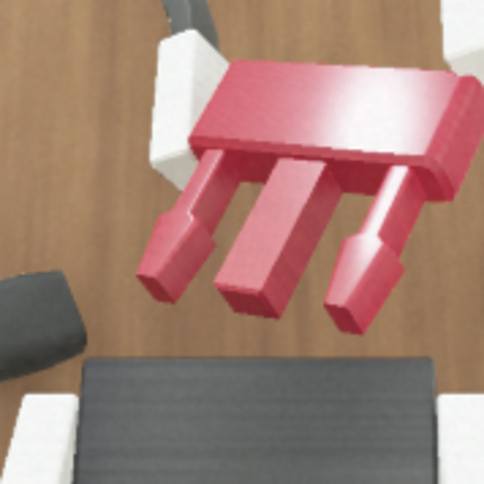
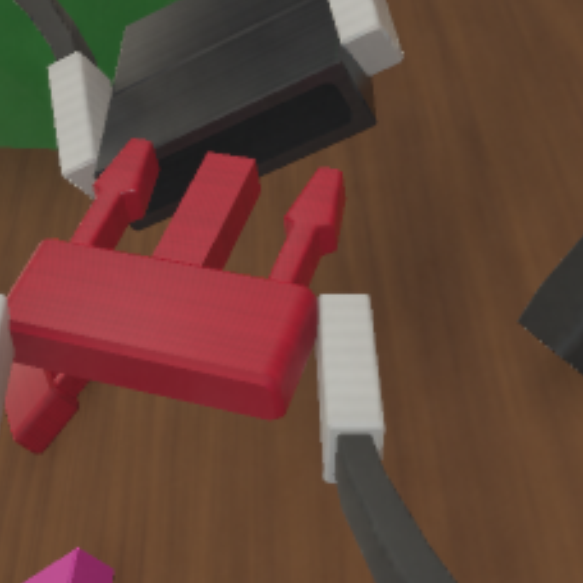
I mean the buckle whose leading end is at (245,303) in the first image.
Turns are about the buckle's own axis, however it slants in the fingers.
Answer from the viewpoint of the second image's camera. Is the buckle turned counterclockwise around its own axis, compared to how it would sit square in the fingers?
yes

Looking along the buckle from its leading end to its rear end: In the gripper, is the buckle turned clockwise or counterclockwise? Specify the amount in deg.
clockwise, 9°

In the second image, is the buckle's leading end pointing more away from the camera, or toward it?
away

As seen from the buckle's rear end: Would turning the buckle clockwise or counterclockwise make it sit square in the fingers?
clockwise

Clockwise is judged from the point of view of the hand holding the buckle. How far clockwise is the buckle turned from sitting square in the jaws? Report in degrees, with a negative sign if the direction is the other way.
-9
